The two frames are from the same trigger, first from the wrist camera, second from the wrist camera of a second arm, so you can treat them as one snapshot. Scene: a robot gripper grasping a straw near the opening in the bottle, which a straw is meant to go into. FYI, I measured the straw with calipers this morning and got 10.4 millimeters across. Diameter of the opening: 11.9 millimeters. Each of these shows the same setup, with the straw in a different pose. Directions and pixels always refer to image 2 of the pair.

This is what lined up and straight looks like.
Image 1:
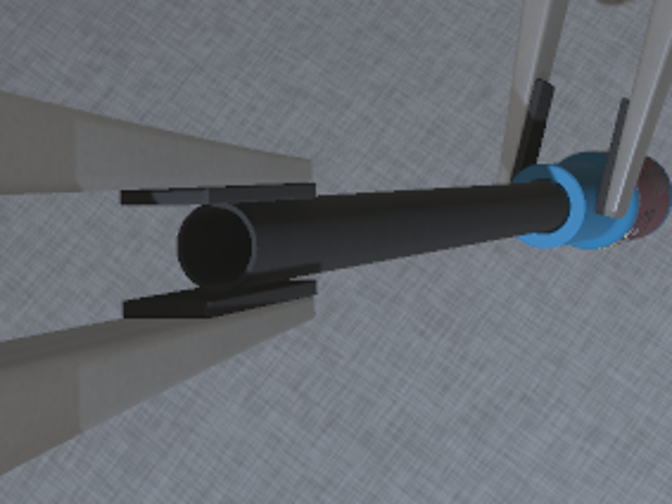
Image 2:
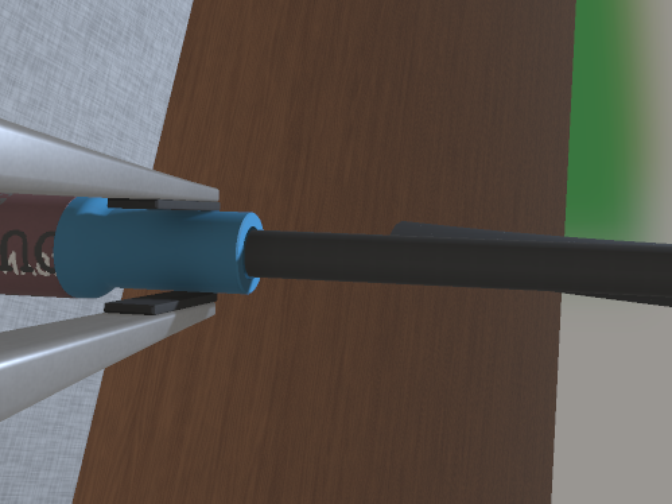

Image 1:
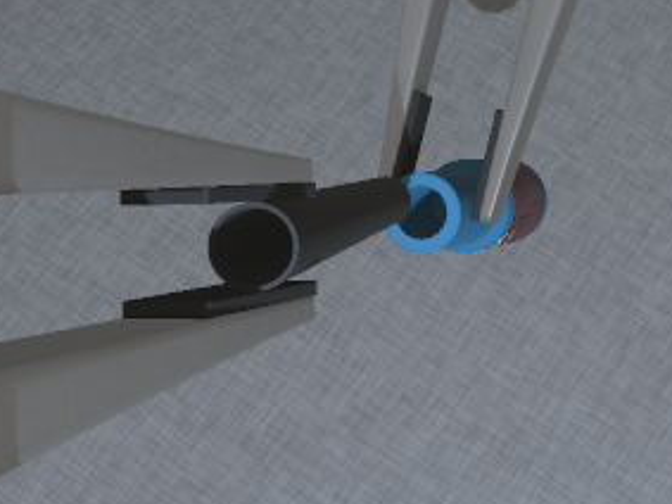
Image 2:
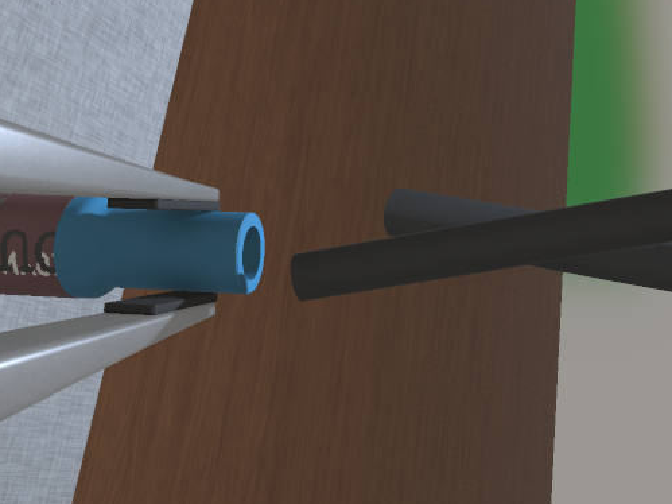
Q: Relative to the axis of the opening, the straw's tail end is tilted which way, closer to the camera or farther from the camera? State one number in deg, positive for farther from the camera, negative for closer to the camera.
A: -3

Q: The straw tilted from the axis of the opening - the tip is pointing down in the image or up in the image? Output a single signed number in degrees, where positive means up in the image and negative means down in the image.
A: -12
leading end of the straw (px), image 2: (299, 277)
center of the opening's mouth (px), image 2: (251, 253)
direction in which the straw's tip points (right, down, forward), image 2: [-0.97, 0.17, 0.15]

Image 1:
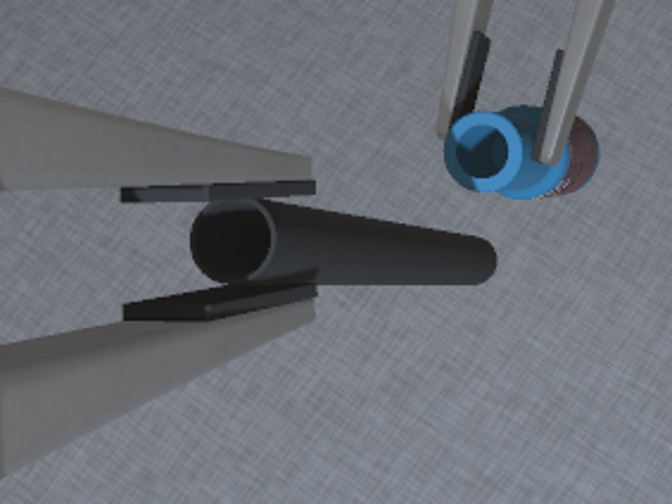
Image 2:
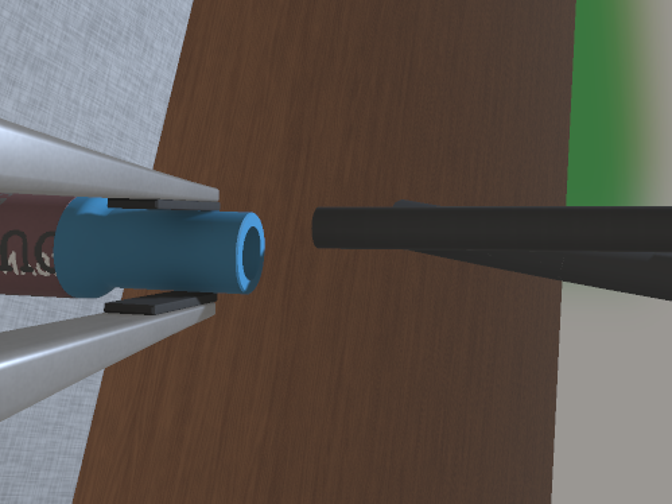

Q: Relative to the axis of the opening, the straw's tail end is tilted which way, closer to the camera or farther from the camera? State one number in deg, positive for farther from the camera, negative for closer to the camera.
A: -6

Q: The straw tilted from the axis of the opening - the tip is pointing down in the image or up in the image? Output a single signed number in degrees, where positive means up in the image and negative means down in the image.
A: -2
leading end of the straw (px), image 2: (319, 227)
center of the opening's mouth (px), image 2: (251, 253)
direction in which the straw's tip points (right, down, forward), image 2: [-0.97, 0.00, 0.23]

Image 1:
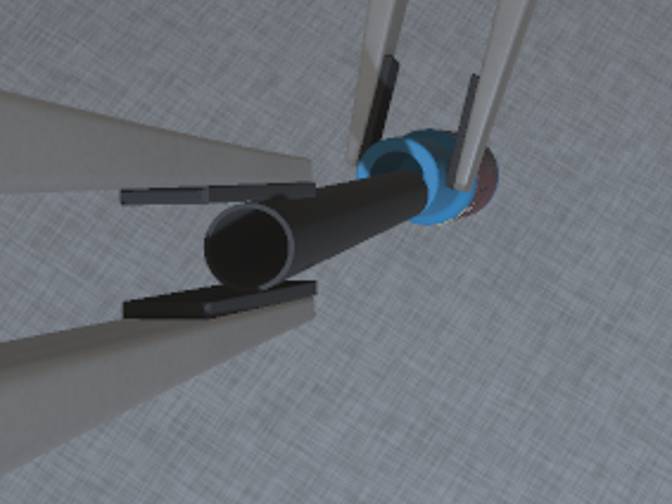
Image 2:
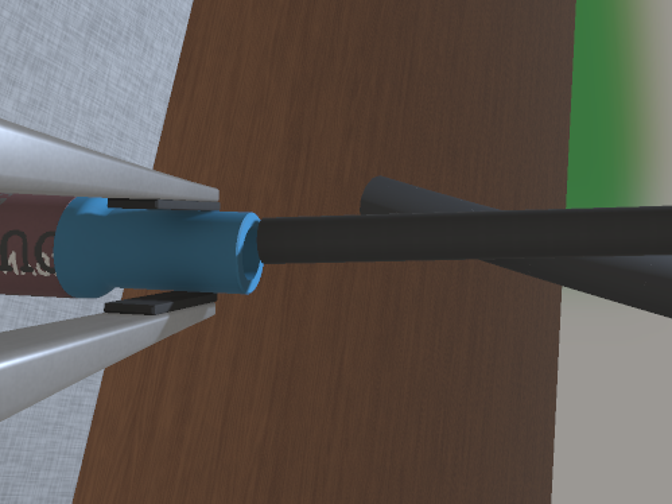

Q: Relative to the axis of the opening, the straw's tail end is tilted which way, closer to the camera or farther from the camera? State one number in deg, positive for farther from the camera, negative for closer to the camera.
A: 0

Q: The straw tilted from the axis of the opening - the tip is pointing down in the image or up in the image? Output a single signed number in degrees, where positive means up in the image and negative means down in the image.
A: -4
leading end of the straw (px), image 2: (264, 240)
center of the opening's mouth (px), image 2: (251, 253)
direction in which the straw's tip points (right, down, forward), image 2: [-0.99, 0.03, 0.11]
